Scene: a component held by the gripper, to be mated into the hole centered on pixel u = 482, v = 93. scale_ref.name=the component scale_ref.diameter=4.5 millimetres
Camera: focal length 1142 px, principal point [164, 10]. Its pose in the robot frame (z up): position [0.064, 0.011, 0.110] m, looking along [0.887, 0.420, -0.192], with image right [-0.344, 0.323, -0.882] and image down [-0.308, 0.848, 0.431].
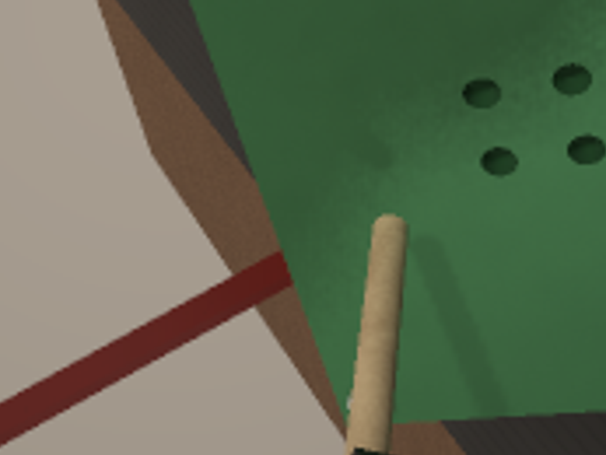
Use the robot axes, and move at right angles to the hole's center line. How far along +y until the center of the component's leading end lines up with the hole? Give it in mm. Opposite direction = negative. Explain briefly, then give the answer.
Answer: Move right ≈ 11.1 mm, along [-0.55, 0.23, -0.80]
Move to the far side ≈ -13.7 mm, along [0.13, 0.97, 0.19]
y: 11.1 × 0.23 + -13.7 × 0.97 = -10.7 mm
Answer: -10.7
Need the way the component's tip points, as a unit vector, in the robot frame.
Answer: [0.82, 0.03, -0.58]
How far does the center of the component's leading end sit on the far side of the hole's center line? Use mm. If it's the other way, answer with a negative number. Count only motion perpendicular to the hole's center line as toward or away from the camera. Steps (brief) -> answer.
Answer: Tip at [391, 225], hole at [482, 93]
Gap along the axis ≈ 11.0 mm
Pushed straight in, it lands at [394, 173]
Its miss has a component of 83.3 px to the far side
Scale that way ≈ 6.09 px/mm
Offset = 83.3 / 6.09 = 13.7 mm
Answer: +13.7
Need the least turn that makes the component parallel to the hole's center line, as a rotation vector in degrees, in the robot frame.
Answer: [-1, -1, -1]
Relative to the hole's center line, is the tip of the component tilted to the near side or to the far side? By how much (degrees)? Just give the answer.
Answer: 1 degree to the far side
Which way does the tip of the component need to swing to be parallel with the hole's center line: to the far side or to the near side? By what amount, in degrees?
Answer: 1 degree to the near side
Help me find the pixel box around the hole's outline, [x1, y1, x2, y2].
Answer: [462, 78, 501, 108]
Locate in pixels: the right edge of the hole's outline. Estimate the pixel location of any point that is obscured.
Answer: [501, 94]
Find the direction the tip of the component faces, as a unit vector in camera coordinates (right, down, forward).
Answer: [0.24, -0.48, 0.85]
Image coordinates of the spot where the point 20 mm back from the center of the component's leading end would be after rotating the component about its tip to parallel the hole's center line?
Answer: [383, 339]
